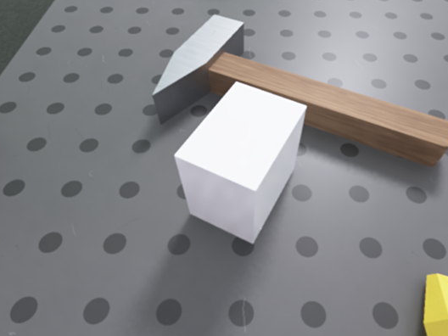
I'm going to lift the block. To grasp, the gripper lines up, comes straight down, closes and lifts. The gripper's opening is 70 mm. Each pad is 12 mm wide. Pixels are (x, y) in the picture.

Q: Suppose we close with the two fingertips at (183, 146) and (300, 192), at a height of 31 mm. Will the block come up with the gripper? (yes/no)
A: yes
